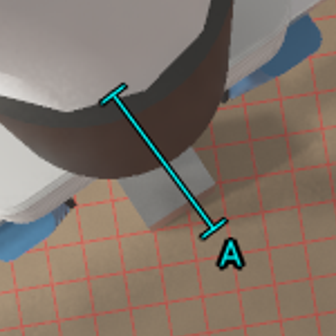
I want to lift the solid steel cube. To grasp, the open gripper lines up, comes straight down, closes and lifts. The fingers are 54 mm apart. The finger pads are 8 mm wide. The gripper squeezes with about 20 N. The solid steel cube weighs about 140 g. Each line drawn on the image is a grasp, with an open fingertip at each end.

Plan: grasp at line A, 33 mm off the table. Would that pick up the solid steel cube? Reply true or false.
false
